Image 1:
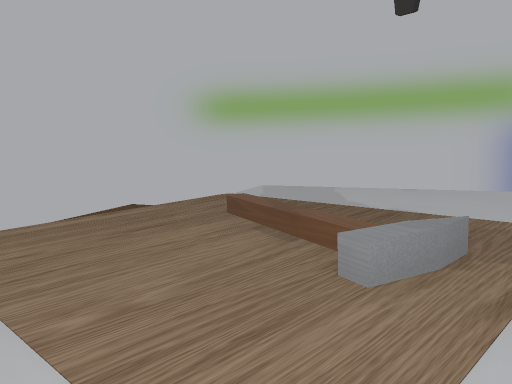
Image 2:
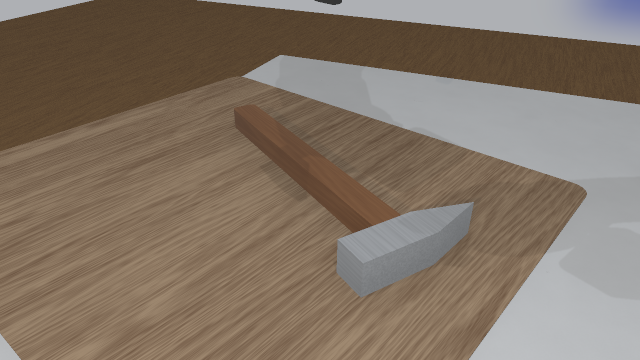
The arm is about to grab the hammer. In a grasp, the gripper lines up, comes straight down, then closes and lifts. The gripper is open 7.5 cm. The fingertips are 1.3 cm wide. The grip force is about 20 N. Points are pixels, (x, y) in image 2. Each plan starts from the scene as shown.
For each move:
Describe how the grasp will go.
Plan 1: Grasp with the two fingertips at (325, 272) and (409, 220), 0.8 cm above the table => It's held firmly, and lifts cleanly.
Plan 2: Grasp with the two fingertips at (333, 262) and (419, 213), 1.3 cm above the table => It's held firmly, and lifts cleanly.
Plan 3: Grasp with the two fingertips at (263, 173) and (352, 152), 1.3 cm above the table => It swings in the fingers, since they grip too far from its center of mass.
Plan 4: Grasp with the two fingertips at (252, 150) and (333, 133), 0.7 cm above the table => It swings in the fingers, since they grip too far from its center of mass.
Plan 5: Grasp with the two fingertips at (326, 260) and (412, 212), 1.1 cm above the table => It's held firmly, and lifts cleanly.
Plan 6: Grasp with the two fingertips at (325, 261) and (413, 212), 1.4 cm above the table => It's held firmly, and lifts cleanly.
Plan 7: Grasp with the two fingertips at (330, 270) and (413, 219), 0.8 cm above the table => It's held firmly, and lifts cleanly.
